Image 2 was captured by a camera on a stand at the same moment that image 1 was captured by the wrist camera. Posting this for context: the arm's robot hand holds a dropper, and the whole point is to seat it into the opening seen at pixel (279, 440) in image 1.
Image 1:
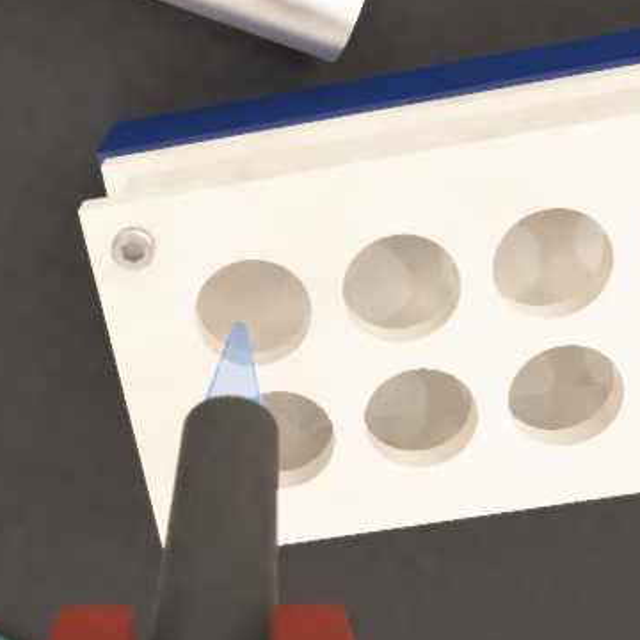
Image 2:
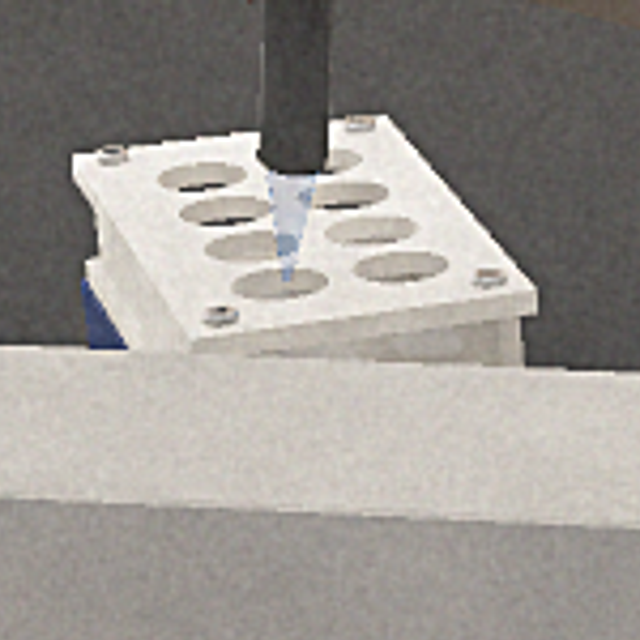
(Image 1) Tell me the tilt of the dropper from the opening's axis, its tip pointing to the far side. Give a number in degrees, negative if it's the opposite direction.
-8
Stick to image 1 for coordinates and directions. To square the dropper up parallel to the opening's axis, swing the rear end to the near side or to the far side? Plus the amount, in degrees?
near side, 8°
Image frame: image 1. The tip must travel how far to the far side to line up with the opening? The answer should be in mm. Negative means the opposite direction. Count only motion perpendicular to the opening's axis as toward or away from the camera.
16.7
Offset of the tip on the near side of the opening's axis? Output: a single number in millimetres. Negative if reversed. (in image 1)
16.7
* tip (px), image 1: [239, 326]
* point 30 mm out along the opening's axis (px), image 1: [290, 630]
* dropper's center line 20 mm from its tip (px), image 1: [229, 447]
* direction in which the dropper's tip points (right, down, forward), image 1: [0.06, -0.42, 0.91]
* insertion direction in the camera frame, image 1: [0.02, -0.28, 0.96]
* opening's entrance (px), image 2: [401, 266]
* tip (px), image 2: [286, 279]
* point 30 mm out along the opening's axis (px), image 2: [380, 67]
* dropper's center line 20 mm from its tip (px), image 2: [292, 147]
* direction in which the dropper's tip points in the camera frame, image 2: [-0.15, 0.86, 0.48]
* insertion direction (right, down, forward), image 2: [0.00, 0.88, 0.48]
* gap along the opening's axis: 1.2 mm
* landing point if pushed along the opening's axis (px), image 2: [287, 287]
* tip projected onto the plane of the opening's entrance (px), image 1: [239, 321]
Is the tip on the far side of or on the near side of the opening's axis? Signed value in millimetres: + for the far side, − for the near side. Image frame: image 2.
-5.2
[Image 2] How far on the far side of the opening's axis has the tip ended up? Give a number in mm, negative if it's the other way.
-5.2
